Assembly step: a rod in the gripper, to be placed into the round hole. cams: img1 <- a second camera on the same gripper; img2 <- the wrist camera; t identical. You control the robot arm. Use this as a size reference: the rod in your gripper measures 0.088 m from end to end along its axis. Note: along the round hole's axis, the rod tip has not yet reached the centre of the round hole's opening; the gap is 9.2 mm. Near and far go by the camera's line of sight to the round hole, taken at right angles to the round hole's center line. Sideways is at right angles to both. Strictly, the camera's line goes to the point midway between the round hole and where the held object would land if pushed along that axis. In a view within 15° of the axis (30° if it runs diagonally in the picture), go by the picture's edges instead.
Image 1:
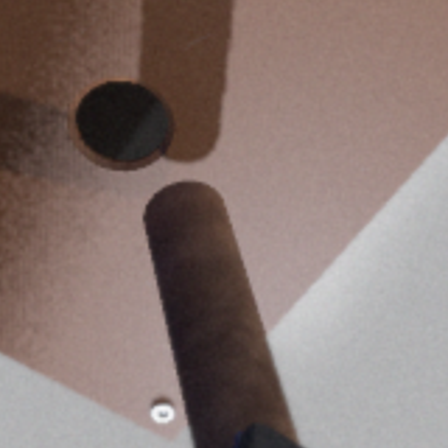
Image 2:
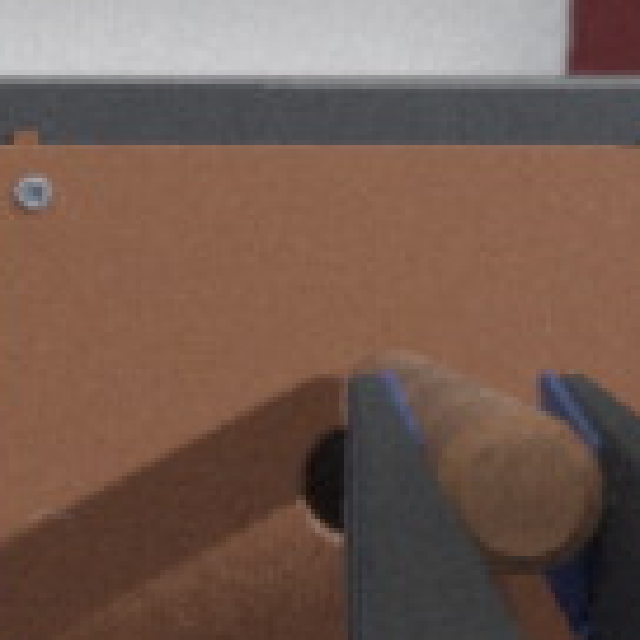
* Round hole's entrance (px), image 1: x=121, y=125
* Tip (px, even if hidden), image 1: x=183, y=208
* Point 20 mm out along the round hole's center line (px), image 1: x=110, y=190
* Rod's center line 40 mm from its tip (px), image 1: x=232, y=391
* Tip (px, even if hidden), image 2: x=392, y=402
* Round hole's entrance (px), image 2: x=360, y=485
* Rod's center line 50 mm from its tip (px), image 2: x=451, y=444
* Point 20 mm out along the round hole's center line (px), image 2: x=383, y=541
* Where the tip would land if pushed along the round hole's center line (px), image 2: x=381, y=381
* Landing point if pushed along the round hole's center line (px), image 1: x=185, y=179
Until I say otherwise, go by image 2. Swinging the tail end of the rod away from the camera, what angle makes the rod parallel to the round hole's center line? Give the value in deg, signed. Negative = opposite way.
11.3
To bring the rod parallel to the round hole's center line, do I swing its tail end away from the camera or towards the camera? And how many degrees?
Away, 11.3 degrees
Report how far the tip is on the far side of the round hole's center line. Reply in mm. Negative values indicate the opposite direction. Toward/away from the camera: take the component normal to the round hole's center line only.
-11.1
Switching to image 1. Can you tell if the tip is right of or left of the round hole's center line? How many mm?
Right, 10.7 mm
